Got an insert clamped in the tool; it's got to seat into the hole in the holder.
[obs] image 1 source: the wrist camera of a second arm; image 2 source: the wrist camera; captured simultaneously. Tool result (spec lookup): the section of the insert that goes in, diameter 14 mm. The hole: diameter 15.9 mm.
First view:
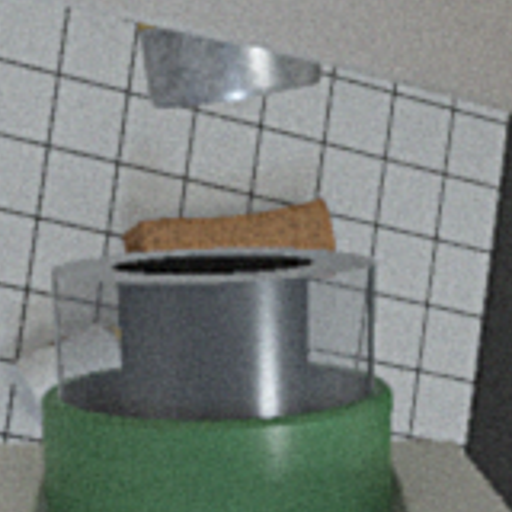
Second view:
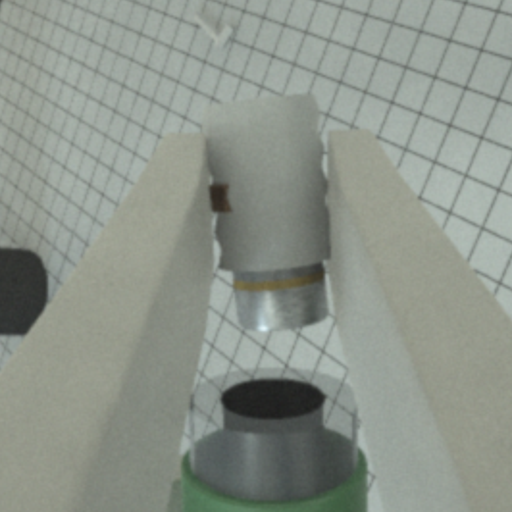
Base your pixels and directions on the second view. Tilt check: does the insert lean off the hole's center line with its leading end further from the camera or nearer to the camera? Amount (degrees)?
5° nearer

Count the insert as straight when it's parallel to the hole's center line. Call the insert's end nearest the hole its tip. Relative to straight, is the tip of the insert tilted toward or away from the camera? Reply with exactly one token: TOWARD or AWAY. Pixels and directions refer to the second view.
TOWARD

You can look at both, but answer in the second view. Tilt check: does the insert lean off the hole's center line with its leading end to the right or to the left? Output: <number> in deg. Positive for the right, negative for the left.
6

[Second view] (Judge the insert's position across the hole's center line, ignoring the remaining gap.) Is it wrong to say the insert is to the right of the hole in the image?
No

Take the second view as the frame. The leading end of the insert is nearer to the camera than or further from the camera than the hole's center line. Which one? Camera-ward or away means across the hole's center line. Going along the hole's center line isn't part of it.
Nearer

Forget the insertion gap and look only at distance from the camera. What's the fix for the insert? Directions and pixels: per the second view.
Move it away from the camera.
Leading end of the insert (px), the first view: (236, 95)
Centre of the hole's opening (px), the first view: (212, 263)
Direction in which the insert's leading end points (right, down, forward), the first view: [0.15, 0.93, 0.33]
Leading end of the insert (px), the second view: (283, 320)
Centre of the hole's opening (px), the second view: (272, 397)
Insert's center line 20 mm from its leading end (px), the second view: (269, 190)
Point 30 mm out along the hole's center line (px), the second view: (269, 210)
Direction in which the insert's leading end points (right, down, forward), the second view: [0.11, 0.99, 0.09]
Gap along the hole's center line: 13.2 mm
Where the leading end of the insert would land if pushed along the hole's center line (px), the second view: (284, 401)
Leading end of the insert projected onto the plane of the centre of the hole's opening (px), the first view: (240, 261)

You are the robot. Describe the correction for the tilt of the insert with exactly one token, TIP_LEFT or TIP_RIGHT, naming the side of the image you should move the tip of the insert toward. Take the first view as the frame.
TIP_LEFT

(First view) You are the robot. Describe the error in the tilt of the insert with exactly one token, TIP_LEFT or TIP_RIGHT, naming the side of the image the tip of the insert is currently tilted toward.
TIP_RIGHT
